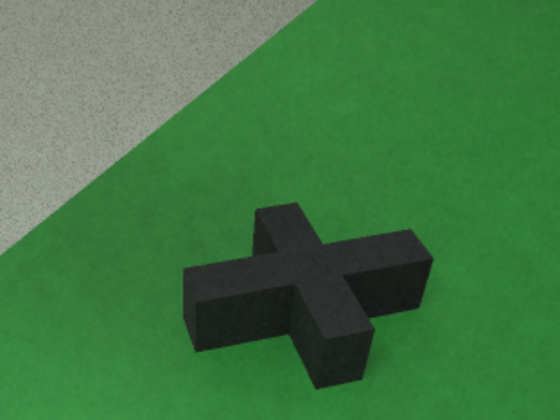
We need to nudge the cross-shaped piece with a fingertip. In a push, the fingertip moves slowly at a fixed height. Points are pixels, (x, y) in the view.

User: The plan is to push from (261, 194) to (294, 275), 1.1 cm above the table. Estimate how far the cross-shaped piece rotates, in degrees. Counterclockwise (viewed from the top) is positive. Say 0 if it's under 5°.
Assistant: 0

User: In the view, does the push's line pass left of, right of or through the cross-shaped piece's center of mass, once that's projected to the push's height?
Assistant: Through it

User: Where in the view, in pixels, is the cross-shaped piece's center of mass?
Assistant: (305, 289)
